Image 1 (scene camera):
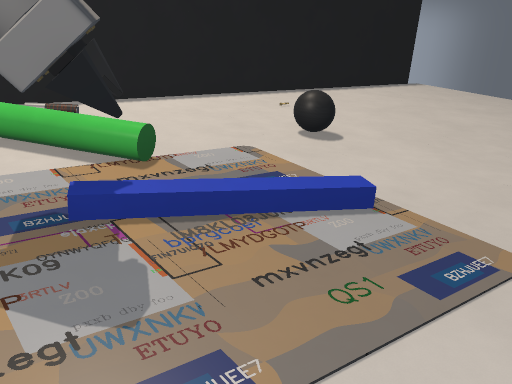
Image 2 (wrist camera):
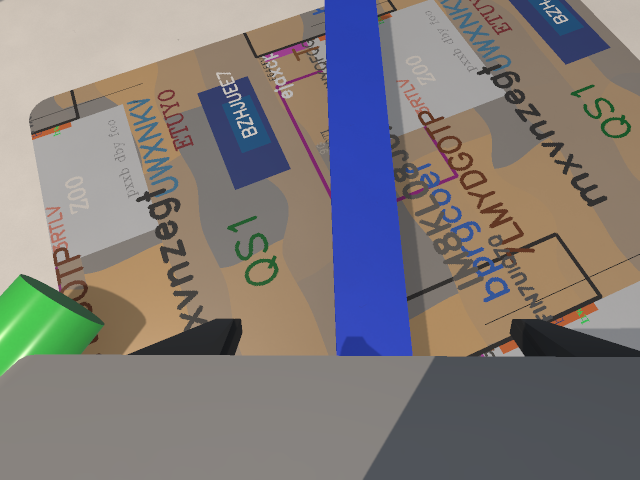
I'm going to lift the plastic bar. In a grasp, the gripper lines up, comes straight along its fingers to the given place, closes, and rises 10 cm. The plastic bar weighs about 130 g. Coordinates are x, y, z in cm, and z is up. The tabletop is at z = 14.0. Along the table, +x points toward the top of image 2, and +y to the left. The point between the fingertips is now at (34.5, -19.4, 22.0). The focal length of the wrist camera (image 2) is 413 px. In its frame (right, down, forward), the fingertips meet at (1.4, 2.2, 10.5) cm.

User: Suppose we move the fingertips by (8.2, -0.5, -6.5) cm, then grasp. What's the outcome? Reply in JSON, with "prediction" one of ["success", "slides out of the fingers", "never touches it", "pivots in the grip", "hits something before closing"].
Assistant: {"prediction": "success"}

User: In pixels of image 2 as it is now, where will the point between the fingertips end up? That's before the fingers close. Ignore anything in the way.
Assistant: (364, 178)

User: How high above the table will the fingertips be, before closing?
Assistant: 1.6 cm
